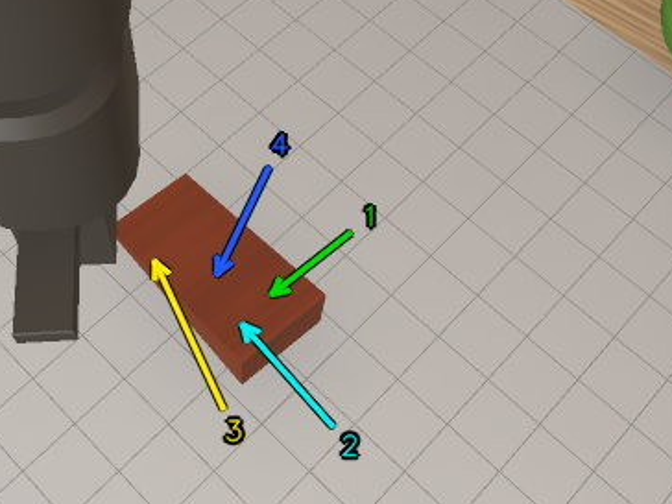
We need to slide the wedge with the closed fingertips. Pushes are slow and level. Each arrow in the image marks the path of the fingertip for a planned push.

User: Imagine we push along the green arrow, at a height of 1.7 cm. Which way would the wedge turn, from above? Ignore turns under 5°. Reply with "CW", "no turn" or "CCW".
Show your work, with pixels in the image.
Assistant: The push goes from [349, 233] to [272, 294].
In the image, it goes mostly left.
The center of mass is at [229, 285]. Projected to the push's height, it's at [229, 276].
The push's line passes below the center of mass.
Pushing left, below the center of mass, turns it clockwise.
Answer: CW
